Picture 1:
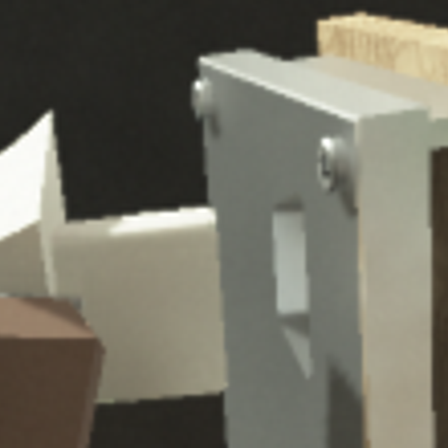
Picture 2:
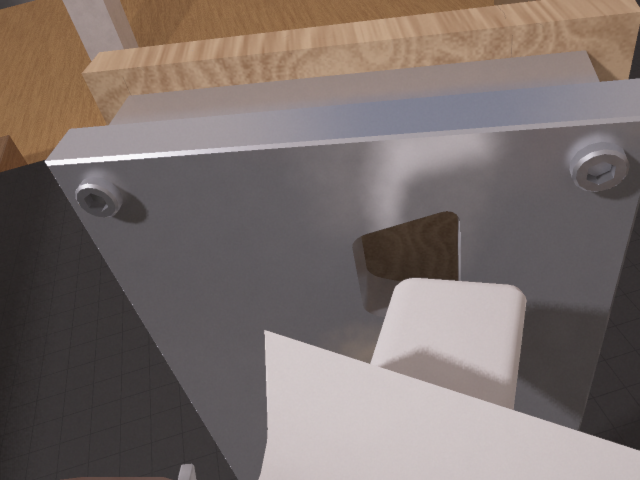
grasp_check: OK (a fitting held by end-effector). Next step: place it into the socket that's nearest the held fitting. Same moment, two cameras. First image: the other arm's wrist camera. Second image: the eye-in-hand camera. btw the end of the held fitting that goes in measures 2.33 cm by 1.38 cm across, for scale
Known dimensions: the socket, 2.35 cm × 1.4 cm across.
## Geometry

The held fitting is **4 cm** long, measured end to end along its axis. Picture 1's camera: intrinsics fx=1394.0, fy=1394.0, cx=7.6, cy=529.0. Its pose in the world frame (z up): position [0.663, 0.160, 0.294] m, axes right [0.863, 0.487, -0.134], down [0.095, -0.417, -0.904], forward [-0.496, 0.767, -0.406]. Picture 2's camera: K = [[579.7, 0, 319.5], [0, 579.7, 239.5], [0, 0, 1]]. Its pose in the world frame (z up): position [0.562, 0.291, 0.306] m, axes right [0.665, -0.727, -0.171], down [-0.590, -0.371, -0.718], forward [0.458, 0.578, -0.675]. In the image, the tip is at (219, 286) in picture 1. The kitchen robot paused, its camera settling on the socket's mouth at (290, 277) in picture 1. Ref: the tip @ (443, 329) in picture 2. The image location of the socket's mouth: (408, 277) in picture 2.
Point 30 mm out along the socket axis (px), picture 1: (57, 315)
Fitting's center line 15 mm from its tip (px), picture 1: (98, 299)
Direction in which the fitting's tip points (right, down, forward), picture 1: [0.99, -0.08, -0.15]
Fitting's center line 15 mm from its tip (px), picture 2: (417, 442)
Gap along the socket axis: 10.2 mm
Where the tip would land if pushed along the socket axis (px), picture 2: (441, 268)
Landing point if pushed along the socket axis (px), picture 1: (300, 273)

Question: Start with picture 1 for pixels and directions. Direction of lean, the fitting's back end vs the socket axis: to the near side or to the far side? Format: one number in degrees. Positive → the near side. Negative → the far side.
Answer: -11.5

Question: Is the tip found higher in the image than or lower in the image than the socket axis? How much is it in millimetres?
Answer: Higher, 0.3 mm

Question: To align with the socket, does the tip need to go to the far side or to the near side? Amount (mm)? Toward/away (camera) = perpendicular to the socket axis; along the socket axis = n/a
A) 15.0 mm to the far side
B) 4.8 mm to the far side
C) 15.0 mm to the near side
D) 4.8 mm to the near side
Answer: B

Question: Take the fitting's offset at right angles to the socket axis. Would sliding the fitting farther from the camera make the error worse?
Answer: No

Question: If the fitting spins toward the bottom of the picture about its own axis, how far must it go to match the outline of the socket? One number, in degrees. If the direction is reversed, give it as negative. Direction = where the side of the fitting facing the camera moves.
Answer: -13.5

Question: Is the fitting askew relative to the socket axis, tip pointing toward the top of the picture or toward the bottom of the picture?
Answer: Down

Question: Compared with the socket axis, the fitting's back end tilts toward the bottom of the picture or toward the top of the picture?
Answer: Up

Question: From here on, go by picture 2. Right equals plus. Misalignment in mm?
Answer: 4.4 mm
